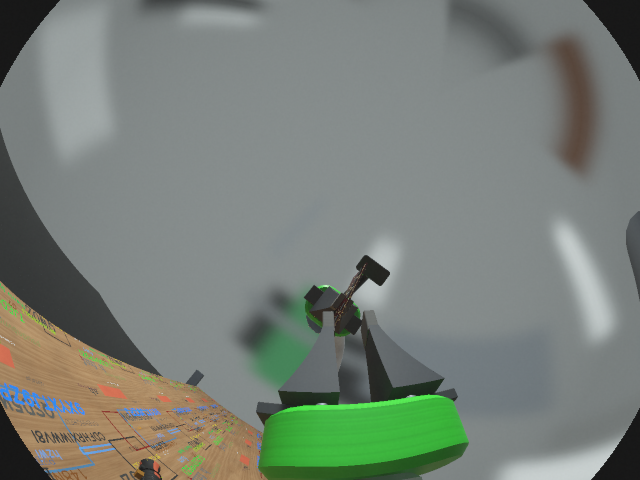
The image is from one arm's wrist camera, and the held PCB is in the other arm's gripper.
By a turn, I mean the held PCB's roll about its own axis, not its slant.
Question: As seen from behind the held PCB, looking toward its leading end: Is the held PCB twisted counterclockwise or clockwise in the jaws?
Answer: clockwise
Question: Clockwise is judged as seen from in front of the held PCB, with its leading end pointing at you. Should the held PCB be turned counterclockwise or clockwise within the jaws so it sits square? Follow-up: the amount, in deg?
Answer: clockwise, 8.9°
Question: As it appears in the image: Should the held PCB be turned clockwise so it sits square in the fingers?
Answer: yes
